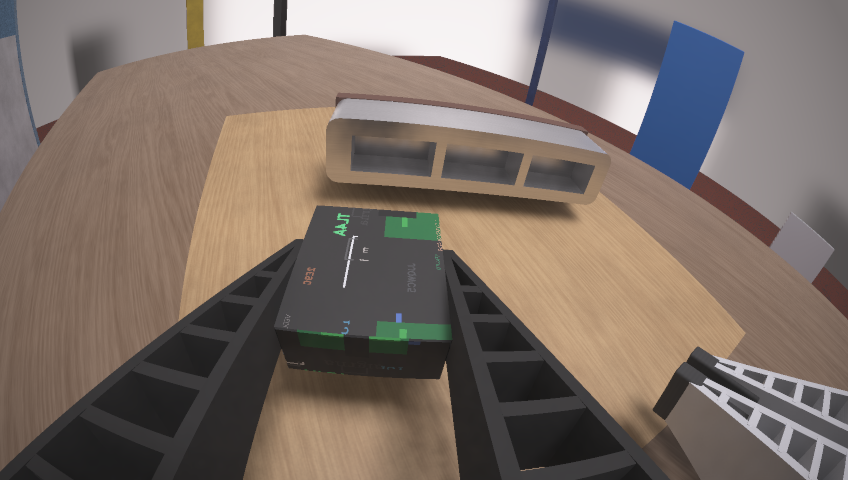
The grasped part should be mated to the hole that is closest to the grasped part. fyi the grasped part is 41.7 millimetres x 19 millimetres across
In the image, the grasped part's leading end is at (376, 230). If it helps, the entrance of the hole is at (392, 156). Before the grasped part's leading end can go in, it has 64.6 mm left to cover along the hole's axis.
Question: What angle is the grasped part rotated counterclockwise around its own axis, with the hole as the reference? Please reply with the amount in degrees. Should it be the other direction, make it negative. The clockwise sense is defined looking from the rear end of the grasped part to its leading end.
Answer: 2
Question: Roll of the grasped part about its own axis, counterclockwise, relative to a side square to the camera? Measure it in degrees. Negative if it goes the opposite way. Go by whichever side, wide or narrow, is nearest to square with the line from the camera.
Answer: 4
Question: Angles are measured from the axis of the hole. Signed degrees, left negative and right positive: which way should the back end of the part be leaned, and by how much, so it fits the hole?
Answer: +3°
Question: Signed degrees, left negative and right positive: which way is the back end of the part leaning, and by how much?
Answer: -3°
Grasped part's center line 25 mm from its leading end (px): (370, 281)
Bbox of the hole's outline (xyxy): [350, 135, 436, 176]
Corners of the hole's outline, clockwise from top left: (351, 135), (436, 142), (430, 176), (350, 170)
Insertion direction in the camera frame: [-0.07, -0.62, 0.78]
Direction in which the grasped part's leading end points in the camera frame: [-0.02, -0.61, 0.79]
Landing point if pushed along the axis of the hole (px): (380, 153)
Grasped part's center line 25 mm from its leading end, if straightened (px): (374, 281)
